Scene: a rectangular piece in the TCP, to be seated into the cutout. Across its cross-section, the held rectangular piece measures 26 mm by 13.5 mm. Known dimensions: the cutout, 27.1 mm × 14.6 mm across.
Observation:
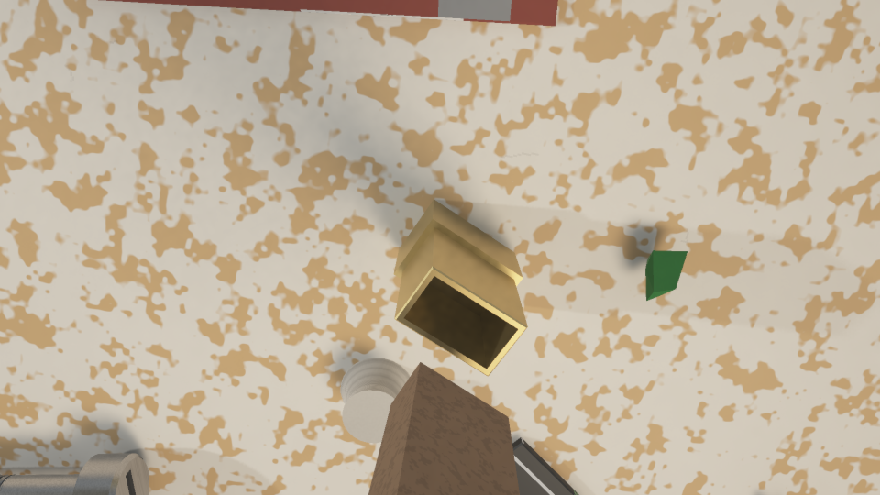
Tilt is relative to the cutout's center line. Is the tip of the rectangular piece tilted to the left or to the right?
The tip is tilted to the right.
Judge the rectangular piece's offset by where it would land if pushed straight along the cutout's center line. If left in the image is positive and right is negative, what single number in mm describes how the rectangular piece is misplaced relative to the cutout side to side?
+3.8 mm
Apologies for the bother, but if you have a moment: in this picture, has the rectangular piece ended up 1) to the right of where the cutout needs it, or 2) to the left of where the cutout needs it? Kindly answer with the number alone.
2
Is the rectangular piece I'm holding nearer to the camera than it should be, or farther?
It's farther than it should be.
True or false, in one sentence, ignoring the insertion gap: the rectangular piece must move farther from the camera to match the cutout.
False, it must not move farther from the camera.
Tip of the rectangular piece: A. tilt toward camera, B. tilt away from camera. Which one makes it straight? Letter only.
A
